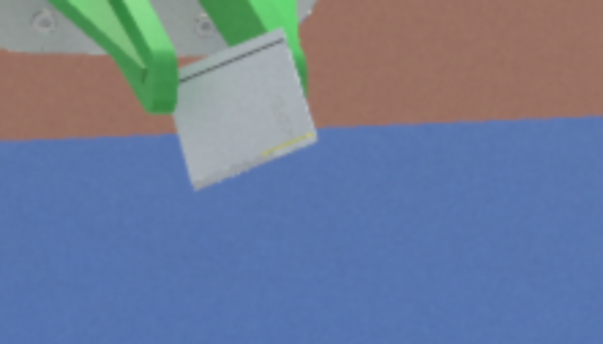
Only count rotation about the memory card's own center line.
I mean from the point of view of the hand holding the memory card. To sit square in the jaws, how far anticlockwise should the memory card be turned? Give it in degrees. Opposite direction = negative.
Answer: 29.2
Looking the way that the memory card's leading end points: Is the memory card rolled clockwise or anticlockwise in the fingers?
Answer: Clockwise
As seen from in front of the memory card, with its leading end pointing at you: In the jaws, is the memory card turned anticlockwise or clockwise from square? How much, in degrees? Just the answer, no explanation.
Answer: Anticlockwise, 29.2°
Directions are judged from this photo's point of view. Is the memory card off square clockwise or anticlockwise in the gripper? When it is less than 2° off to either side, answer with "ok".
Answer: Anticlockwise
